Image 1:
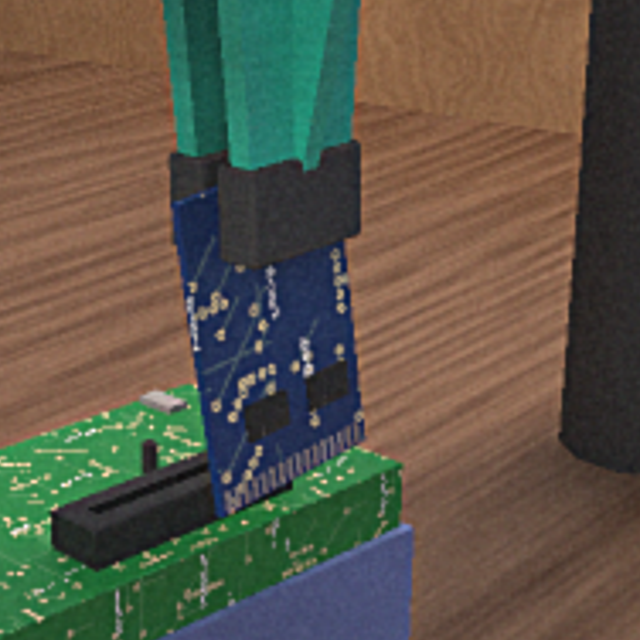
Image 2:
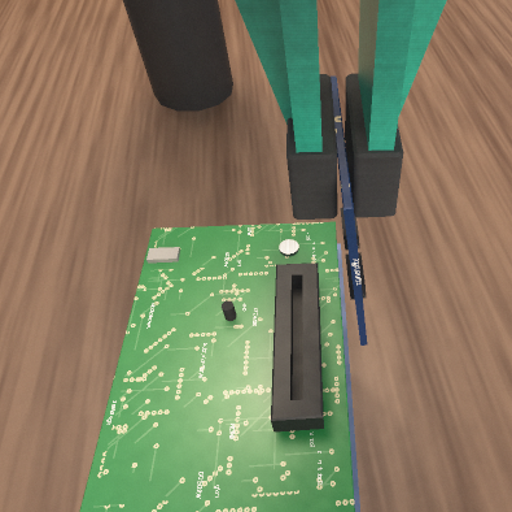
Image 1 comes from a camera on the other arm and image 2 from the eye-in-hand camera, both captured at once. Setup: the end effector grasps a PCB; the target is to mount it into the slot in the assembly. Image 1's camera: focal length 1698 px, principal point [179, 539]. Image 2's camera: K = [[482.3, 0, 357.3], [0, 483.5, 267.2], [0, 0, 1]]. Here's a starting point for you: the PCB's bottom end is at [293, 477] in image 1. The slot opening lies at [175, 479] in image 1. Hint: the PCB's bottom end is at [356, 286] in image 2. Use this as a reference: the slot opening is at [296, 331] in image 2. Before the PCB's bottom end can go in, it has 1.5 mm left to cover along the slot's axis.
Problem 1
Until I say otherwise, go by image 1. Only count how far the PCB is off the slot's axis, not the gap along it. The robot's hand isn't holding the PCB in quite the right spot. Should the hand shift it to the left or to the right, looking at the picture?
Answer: It should shift it to the left.
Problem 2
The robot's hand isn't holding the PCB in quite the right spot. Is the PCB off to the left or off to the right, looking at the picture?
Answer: It's off to the right.
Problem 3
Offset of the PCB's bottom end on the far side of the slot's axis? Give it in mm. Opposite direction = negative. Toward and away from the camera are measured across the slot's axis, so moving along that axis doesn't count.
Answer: -3.0
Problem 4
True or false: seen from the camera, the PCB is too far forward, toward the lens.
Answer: True
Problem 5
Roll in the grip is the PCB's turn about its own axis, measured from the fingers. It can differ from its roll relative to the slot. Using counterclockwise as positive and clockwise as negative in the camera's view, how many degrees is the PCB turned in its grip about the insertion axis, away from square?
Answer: +1.6°
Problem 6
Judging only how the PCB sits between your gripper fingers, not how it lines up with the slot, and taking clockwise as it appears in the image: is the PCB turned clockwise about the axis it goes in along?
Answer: No
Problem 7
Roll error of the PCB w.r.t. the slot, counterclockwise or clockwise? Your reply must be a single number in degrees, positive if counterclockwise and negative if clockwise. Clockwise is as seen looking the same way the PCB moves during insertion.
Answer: 1.4
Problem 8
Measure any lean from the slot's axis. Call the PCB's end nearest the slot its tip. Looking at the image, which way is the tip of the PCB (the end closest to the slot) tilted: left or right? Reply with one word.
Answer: right
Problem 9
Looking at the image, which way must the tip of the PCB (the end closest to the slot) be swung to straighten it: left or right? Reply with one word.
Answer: left
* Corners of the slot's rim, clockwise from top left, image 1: [86, 508], [245, 446], [257, 451], [98, 514]
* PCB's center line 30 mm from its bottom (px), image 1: [271, 298]
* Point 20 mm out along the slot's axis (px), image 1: [172, 363]
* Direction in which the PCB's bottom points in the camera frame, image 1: [0.14, 0.89, 0.43]
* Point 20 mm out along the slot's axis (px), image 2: [290, 281]
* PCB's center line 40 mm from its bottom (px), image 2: [343, 174]
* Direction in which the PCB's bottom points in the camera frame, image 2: [0.06, 0.55, 0.83]
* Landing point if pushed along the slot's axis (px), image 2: [356, 289]
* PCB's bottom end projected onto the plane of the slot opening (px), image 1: [293, 485]
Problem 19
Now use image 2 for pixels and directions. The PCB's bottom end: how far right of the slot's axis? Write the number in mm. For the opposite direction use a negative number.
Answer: 15.3
